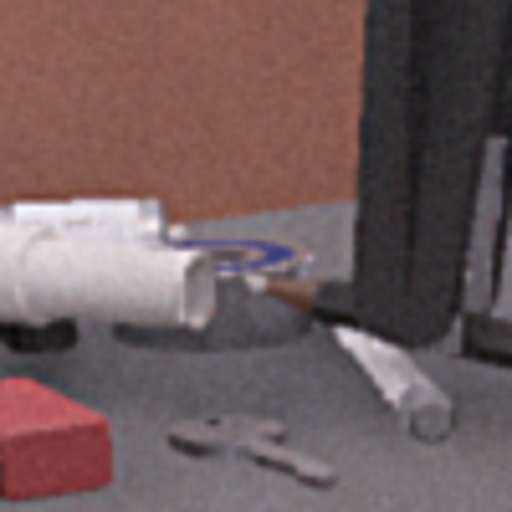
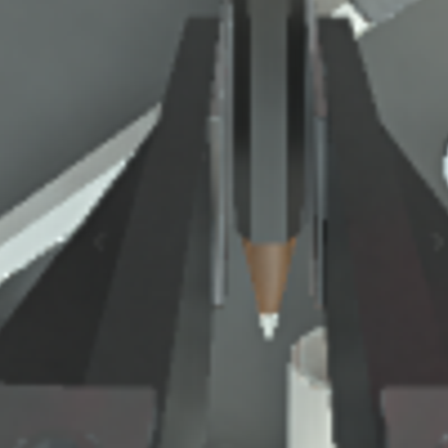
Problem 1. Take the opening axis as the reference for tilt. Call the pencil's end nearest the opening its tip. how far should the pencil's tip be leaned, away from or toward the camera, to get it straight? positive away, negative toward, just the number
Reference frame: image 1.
+1.8°

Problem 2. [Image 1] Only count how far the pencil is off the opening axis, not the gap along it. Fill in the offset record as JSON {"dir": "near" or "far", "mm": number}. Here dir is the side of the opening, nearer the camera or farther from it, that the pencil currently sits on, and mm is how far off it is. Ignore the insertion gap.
{"dir": "far", "mm": 10.8}

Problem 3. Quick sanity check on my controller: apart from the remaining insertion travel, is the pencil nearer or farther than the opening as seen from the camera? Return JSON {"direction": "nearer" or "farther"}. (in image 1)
{"direction": "farther"}

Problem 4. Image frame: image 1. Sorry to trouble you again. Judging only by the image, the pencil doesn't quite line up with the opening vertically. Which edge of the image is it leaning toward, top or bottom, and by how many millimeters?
Top, 2.7 mm

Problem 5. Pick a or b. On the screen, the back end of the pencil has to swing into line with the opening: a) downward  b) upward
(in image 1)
b
